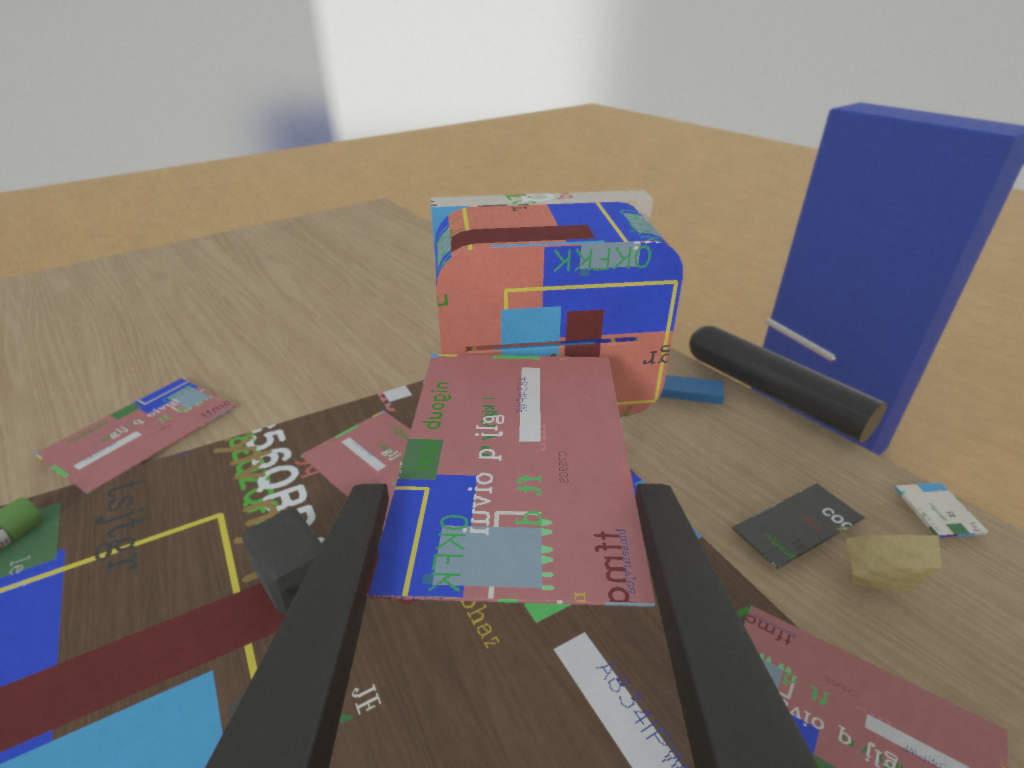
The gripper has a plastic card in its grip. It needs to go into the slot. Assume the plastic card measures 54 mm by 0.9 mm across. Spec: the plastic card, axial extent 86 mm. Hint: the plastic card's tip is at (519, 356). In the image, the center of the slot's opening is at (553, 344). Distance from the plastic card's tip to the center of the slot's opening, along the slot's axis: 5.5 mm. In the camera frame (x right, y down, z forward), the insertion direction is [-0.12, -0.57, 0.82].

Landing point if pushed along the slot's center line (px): (517, 347)
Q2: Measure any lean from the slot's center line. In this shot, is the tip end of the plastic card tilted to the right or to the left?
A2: It's tilted to the right.
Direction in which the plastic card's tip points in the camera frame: [0.03, -0.57, 0.82]
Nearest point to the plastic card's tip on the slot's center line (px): (556, 354)
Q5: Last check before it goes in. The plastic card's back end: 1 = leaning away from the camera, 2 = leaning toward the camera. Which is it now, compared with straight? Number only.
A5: 2
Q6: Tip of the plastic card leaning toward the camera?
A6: No
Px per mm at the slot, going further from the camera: 2.7
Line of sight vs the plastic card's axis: 32 degrees
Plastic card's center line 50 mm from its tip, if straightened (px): (546, 468)
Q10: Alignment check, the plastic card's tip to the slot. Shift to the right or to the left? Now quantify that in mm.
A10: Right, 11.1 mm
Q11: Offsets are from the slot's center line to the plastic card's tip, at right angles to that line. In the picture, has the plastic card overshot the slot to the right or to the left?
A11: It has overshot to the left.
